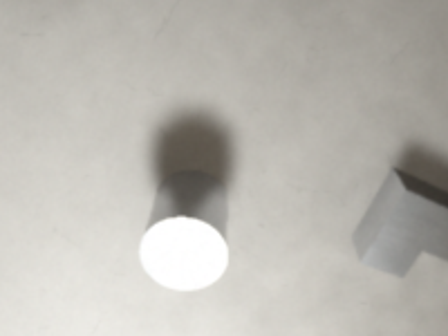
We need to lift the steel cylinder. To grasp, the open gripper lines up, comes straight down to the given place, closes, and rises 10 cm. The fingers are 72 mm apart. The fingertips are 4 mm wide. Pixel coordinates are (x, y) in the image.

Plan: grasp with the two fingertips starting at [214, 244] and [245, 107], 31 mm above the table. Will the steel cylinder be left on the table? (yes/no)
yes
